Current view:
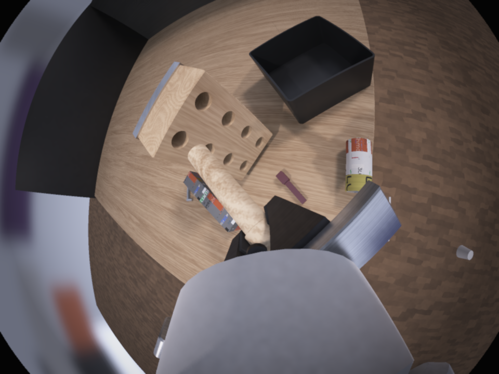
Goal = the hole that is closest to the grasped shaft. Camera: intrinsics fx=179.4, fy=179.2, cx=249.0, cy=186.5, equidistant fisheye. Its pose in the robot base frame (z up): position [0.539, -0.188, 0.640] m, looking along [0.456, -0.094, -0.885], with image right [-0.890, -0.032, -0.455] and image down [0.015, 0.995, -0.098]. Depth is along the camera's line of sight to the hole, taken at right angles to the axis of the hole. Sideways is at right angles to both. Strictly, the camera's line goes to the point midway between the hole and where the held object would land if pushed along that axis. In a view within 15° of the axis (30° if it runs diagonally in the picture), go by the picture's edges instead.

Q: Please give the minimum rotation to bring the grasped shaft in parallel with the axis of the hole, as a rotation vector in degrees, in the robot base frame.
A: [0, 0, 8]
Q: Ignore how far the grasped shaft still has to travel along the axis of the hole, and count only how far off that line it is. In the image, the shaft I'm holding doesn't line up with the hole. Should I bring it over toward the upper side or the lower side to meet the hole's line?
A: lower
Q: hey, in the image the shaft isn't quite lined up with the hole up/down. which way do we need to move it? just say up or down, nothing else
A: down
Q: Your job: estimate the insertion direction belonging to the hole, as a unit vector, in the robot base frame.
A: [0.81, -0.59, 0.00]
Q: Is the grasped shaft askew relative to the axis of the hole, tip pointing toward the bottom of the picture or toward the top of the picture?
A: Up
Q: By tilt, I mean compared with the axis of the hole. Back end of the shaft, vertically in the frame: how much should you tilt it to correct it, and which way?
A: 7.5°, up
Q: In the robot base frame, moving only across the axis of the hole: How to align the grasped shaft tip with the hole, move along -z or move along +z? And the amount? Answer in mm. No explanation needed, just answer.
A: 1.6 mm +z
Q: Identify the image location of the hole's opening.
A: (180, 140)
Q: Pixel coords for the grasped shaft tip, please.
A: (196, 152)
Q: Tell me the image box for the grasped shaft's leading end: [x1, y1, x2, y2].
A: [189, 145, 203, 158]
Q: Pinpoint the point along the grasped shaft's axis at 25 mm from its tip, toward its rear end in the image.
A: (213, 173)
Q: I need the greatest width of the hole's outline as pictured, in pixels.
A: 20
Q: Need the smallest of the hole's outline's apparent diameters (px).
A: 15
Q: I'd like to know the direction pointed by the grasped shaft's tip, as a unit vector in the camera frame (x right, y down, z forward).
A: [-0.62, -0.68, 0.40]
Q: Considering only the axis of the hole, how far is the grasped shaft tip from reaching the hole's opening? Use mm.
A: 22.8 mm
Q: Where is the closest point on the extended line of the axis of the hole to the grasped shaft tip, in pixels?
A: (194, 152)
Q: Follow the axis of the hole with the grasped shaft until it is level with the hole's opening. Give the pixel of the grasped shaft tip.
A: (182, 139)
